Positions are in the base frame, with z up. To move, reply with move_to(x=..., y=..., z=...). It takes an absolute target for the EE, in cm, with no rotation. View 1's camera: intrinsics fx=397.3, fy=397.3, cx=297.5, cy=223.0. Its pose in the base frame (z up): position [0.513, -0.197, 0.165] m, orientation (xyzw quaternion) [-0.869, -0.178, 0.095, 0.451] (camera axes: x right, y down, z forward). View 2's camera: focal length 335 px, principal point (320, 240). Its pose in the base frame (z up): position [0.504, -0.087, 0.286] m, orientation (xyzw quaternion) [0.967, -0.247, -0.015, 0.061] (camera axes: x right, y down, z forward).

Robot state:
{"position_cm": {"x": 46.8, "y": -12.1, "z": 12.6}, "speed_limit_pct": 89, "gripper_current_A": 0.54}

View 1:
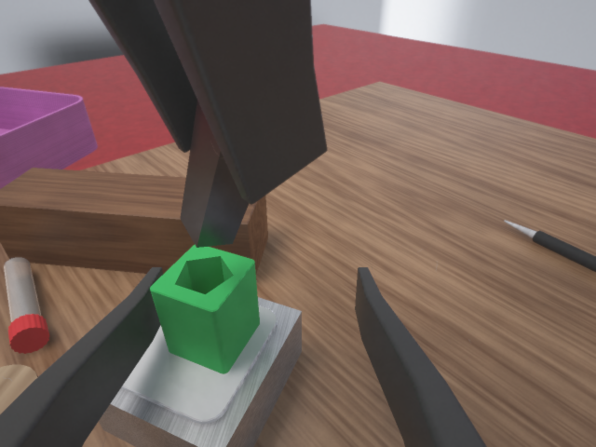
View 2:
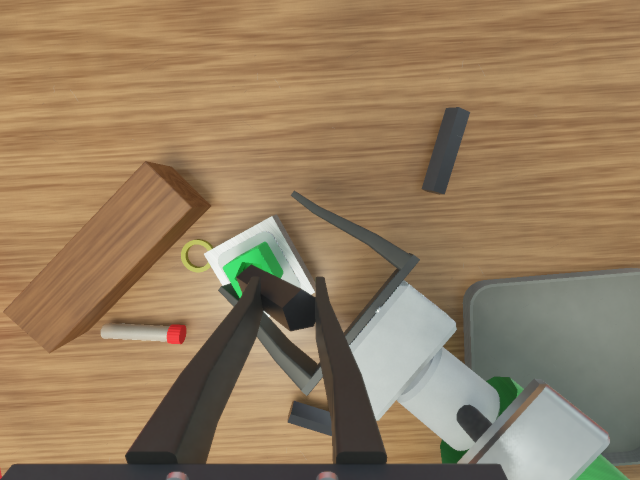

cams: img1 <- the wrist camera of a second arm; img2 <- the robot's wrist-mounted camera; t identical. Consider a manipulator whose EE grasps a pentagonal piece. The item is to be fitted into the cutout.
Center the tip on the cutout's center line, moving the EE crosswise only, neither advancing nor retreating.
move_to(x=46.1, y=-12.1, z=12.6)
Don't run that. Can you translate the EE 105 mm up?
move_to(x=46.8, y=-12.1, z=23.1)
